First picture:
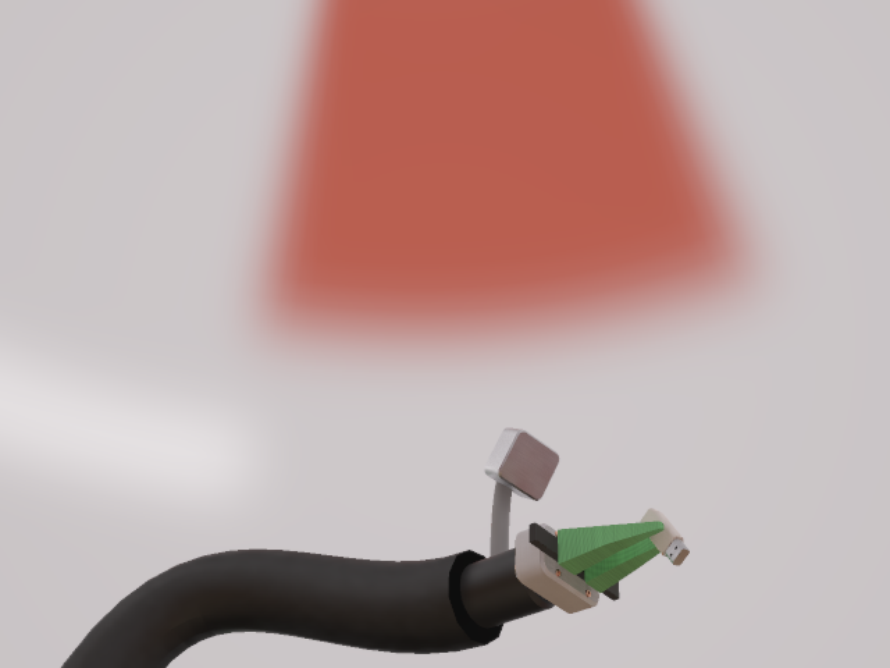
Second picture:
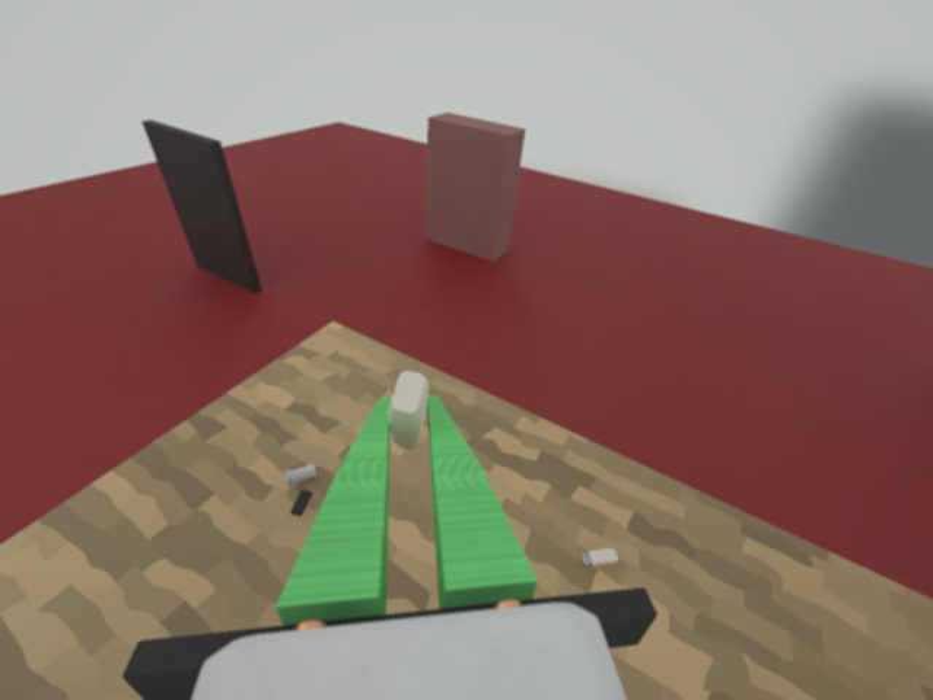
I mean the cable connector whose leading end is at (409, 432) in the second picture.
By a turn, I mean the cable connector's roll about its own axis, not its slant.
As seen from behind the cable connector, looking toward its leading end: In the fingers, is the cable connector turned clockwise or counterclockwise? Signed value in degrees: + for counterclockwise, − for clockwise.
-16

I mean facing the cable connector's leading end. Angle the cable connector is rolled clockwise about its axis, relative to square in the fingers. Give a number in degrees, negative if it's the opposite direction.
-16

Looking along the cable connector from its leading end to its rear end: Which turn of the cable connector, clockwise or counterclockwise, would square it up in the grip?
Clockwise
